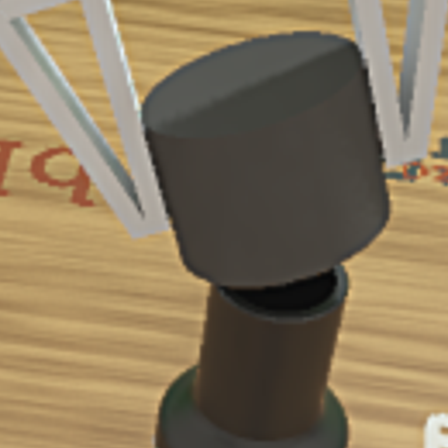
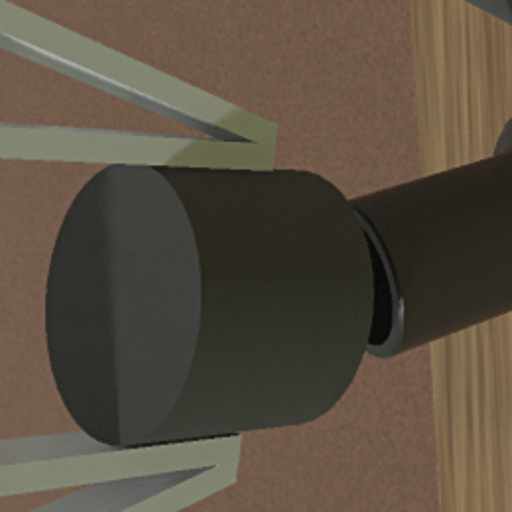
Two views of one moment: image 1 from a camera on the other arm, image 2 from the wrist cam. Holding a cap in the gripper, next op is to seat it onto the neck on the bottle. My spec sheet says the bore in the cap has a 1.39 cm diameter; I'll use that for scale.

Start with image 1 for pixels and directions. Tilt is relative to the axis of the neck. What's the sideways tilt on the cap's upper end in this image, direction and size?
Left, 21°
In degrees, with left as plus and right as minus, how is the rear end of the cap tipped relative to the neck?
+21°
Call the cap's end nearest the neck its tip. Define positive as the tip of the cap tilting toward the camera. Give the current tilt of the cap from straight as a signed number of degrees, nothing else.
8
